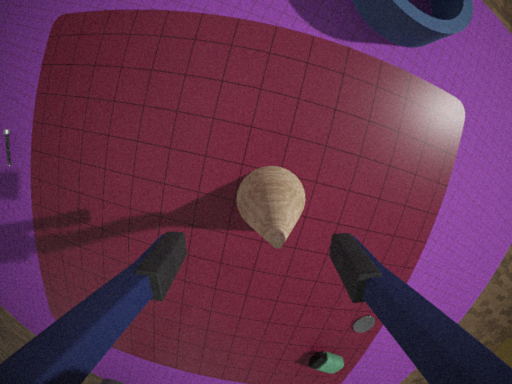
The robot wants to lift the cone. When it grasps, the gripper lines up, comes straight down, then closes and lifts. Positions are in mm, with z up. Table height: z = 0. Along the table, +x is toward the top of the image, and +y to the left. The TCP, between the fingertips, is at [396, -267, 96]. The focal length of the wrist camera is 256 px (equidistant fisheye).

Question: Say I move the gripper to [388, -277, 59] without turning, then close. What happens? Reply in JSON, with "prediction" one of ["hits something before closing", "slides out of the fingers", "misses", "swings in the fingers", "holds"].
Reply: {"prediction": "holds"}

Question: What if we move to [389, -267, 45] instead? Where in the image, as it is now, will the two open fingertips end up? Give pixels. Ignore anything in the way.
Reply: [208, 219] and [308, 220]

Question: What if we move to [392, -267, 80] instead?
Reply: [195, 238] and [321, 239]

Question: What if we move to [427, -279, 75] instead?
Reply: [218, 167] and [348, 169]

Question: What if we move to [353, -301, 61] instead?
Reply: [261, 281] and [358, 278]
